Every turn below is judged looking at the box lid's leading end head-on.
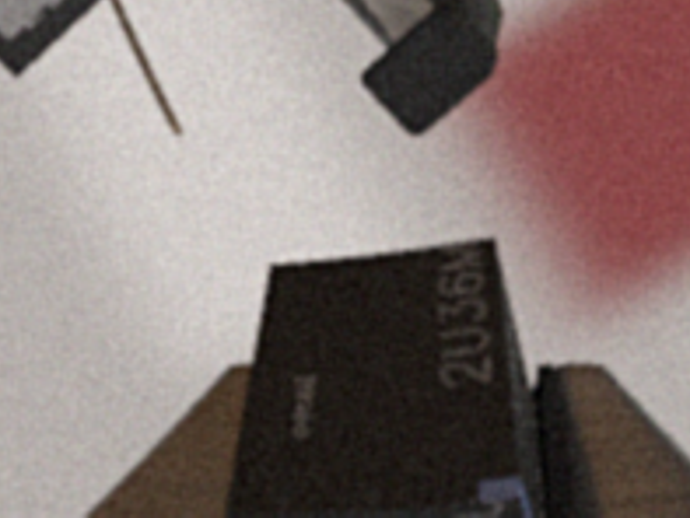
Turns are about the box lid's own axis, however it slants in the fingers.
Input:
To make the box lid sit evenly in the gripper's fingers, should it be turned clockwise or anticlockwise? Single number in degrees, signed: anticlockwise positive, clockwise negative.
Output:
11
